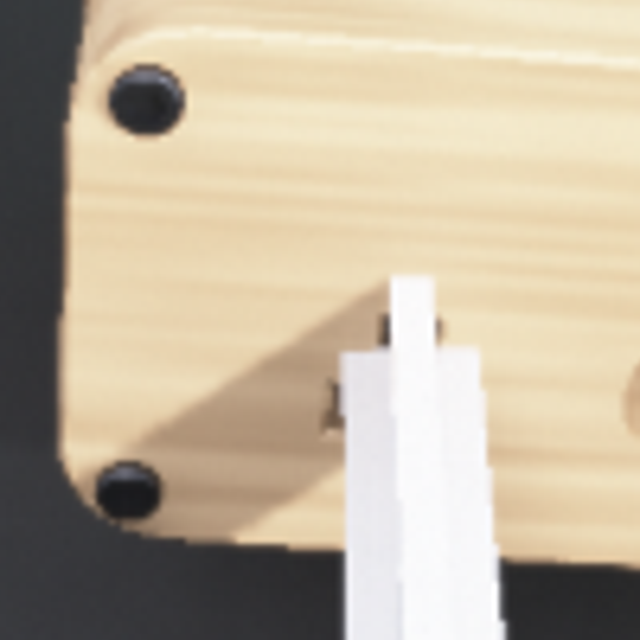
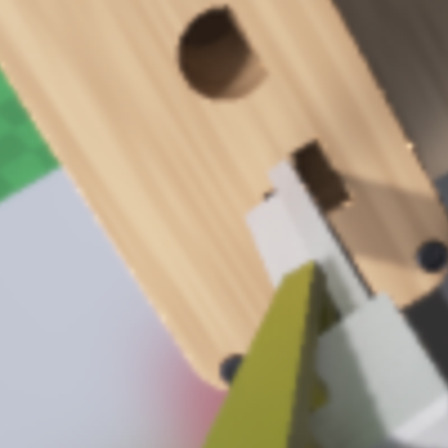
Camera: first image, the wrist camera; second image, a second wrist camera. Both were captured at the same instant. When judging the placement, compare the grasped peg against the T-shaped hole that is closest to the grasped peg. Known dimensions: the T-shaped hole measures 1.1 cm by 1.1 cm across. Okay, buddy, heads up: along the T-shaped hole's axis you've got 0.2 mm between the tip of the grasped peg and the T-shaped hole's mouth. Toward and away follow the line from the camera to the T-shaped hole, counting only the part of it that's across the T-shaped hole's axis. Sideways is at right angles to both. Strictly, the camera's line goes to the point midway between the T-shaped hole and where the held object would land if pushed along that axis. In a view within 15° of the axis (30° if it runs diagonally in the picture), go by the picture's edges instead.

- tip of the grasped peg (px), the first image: (410, 333)
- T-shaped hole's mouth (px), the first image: (404, 380)
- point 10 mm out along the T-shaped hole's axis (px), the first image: (408, 465)
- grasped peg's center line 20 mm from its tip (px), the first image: (419, 508)
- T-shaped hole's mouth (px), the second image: (303, 188)
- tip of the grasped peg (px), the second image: (277, 203)
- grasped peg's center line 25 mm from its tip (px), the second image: (307, 263)
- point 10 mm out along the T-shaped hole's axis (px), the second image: (315, 209)
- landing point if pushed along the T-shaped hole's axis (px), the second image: (277, 203)
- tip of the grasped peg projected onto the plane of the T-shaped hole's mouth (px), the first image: (410, 332)

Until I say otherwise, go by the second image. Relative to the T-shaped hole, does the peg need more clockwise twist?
Yes.

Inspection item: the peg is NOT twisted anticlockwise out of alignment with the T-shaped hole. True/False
False

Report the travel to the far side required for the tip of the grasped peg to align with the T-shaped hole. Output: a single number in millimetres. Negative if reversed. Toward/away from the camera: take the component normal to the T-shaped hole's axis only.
0
